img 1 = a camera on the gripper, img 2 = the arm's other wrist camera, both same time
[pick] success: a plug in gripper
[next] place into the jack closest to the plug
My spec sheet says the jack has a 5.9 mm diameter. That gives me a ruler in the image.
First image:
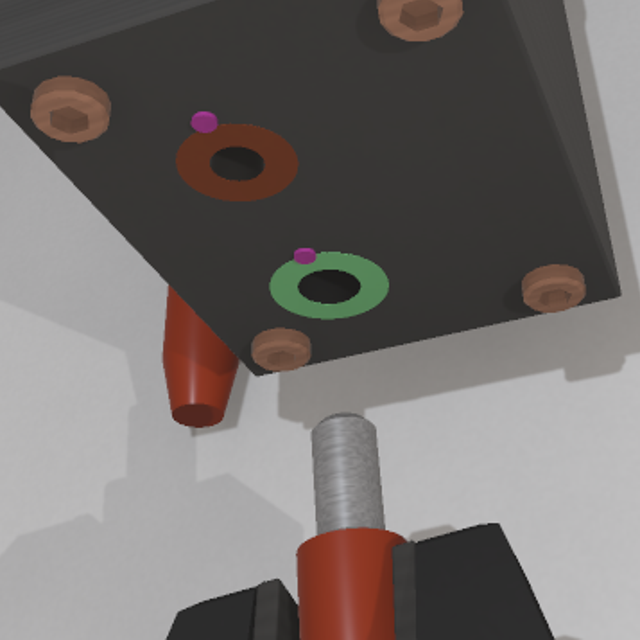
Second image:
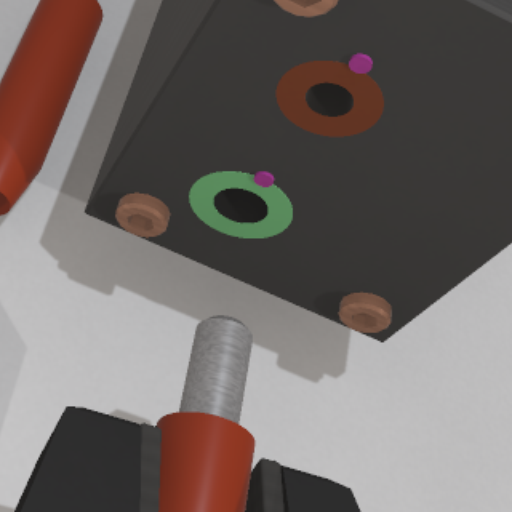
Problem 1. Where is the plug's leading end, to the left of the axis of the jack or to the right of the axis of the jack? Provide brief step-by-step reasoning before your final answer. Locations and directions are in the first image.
Tip at [343, 423], jack at [329, 286]
Gap along the axis ≈ 14.4 mm
Pushed straight in, it lands at [339, 281]
Its miss has a component of 10.7 px right
Scale that way ≈ 10.79 px/mm
Offset = 10.7 / 10.79 = 1.0 mm
Answer: Right
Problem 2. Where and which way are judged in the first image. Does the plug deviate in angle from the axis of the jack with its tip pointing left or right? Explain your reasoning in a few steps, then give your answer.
Tip at [343, 423]
10 mm back along its center line: [351, 537]
If it were straight, that would be at [345, 538]
The difference has a component of 6.1 px right
At about 12.59 px/mm, that's 6.1 / 12.59 = 0.5 mm
Its rear end leans asin(0.5 / 10) = 3° that way, so its tip points left
Answer: Left
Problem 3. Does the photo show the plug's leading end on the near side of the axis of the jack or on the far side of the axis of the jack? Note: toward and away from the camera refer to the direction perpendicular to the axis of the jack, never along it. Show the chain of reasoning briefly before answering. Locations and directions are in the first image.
The first image: tip at [343, 423], jack at [329, 286]
The second image: tip at [225, 325], jack at [240, 205]
Let g be the gap along the axis, d the offset away from the first image's camera, and s the offset to the right in the first image
s ≈ 1.0 mm
In the first image it looks 11.5 mm out along the axis: 0.84 g + 0.55 d = 11.5
In the second image it looks 1.3 mm across the axis (right is positive): -0.62 d + 0.79 s = 1.3
Solving: g = 14.2 mm, d = -0.8 mm
Answer: Near side
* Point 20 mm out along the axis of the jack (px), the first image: [332, 491]
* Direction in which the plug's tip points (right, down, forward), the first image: [-0.07, -0.78, 0.62]
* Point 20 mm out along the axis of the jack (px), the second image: [199, 375]
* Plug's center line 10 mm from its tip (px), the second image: [207, 424]
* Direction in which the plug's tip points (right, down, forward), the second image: [0.18, -0.74, 0.64]
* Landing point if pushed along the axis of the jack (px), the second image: [253, 208]
